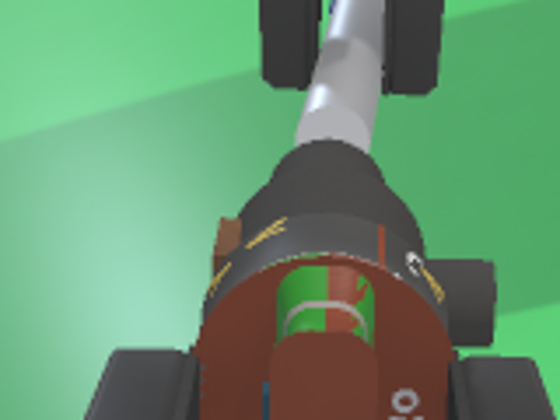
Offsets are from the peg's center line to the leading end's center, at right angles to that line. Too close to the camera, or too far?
Too close.

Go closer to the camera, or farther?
Farther.

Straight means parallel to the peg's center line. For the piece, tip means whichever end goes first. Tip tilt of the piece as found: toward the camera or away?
As found, the tip is tilted 6° away from the camera.

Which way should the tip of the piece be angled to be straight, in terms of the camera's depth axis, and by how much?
Toward the camera, 6°

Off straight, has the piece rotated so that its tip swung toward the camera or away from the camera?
Away from the camera

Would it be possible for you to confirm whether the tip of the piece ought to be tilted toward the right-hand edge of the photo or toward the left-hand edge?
It ought to be tilted toward the right-hand edge.

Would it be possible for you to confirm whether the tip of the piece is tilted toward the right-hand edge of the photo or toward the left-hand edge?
It is tilted toward the left-hand edge.

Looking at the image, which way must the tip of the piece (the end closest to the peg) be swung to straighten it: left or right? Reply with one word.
right

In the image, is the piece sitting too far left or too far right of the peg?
Right
